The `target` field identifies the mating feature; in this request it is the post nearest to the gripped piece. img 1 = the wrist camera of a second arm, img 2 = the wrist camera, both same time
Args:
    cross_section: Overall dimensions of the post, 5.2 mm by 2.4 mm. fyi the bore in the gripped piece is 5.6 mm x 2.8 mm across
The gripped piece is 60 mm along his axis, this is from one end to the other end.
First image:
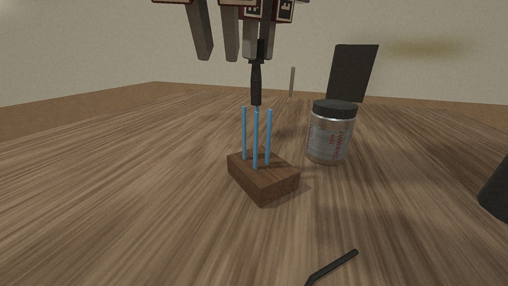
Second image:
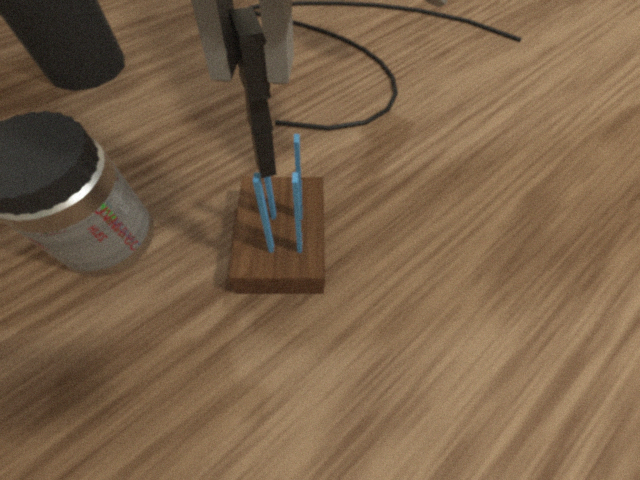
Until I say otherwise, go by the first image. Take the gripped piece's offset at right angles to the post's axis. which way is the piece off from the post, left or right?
left
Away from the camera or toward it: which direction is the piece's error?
Toward the camera.
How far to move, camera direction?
5 mm away from the camera.
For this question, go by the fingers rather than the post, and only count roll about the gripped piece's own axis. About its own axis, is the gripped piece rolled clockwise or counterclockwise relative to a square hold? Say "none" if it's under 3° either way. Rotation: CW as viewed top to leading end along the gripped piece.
counterclockwise
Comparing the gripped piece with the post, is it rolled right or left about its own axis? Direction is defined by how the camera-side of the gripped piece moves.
right
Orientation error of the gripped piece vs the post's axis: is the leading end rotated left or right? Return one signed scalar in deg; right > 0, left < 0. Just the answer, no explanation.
+1
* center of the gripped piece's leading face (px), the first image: (256,105)
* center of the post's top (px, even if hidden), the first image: (257,104)
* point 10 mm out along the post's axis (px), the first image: (257,94)
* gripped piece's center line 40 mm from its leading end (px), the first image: (256,63)
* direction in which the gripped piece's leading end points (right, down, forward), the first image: [0.00, 0.89, 0.46]
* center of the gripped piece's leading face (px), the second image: (266,168)
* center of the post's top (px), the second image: (256,177)
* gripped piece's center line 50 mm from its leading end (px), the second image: (250,54)
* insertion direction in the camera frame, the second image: [-0.02, 0.49, 0.87]
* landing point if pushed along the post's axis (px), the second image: (266,170)
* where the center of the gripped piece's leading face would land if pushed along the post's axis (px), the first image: (256,105)
